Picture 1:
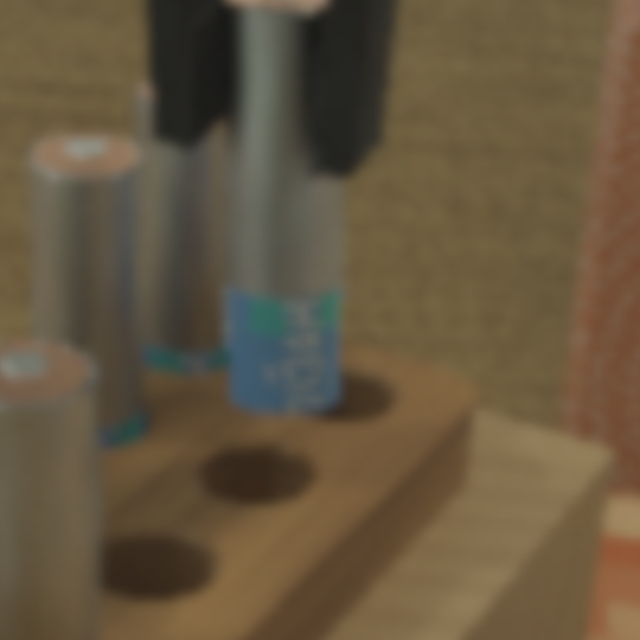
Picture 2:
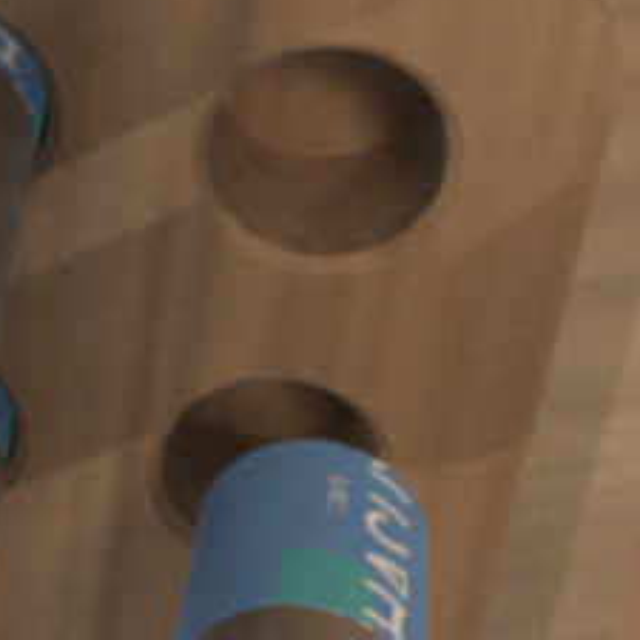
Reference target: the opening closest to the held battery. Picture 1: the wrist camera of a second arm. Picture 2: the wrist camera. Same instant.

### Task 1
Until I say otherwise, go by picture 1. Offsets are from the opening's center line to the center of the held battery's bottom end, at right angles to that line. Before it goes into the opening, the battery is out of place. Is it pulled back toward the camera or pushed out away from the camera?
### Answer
Pushed out

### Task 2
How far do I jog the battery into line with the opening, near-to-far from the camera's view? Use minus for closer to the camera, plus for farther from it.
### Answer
-3.6 mm

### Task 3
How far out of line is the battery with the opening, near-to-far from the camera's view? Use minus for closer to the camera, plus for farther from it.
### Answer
+3.6 mm

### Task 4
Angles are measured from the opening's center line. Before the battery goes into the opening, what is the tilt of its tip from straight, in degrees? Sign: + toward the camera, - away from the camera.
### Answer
+8.6°

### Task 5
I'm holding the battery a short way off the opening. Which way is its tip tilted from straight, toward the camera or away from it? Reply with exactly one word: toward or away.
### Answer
toward

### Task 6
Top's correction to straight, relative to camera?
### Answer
8.6° toward the camera.

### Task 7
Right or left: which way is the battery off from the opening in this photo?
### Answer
It's off to the right.

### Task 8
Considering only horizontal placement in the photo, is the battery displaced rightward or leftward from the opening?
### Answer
It's displaced rightward.

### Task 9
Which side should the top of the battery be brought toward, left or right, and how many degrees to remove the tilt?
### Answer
Right, 2.7°
